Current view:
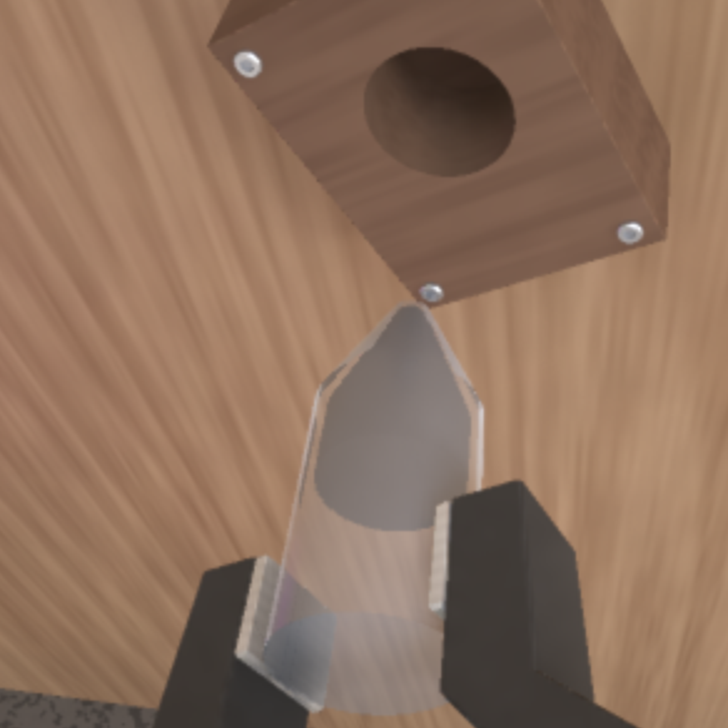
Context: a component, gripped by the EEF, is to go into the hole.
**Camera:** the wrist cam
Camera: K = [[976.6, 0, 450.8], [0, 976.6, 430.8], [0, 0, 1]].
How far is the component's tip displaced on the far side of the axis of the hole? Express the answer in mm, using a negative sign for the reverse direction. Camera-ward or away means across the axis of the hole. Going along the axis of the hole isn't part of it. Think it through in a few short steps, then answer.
Tip at (411, 314), hole at (438, 115)
Gap along the axis ≈ 44.9 mm
Pushed straight in, it lands at (454, 133)
Its miss has a component of 12.7 px further from the camera
Scale that way ≈ 4.44 px/mm
Offset = 12.7 / 4.44 = 2.9 mm
Answer: 2.9
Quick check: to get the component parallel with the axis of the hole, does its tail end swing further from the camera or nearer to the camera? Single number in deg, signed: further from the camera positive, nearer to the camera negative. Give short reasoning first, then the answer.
If it were straight, the component would be seen about 50° from end-on
It's seen about 42° from end-on
Its tail end leans 50 - 42 = 8° nearer to the camera, so its tip points further from the camera
Answer: 8
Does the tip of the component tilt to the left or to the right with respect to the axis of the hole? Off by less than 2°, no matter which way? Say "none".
left
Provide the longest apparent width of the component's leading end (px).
39 px
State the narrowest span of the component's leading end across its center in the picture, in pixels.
29 px
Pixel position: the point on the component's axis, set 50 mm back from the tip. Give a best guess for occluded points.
(378, 580)
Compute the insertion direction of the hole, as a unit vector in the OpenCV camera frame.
[0.15, -0.81, 0.56]
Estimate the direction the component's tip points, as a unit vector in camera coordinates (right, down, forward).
[0.05, -0.74, 0.67]
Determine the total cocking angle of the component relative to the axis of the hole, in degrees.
9°
